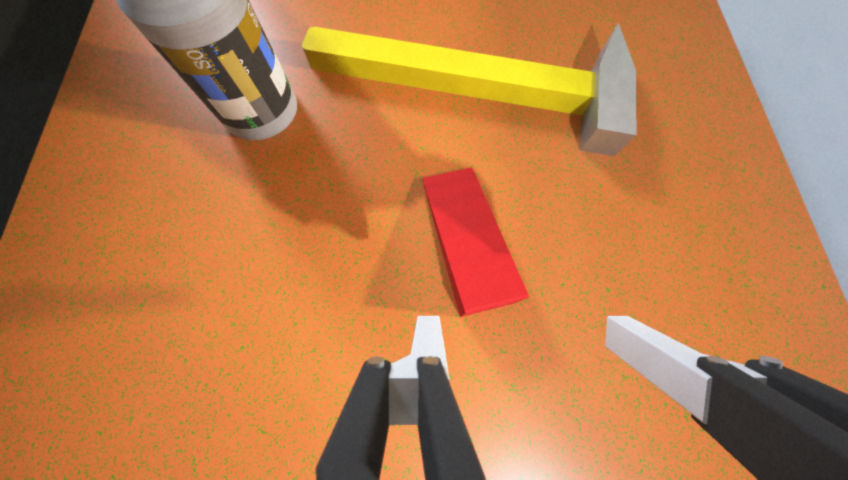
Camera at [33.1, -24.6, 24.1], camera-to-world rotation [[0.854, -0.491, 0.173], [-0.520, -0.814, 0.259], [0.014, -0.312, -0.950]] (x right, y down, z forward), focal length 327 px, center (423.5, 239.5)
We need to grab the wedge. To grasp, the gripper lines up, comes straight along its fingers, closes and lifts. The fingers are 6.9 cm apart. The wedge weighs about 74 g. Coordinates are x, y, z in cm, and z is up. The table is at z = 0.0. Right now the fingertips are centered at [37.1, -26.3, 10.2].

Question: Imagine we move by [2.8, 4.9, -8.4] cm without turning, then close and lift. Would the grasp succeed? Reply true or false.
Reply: true
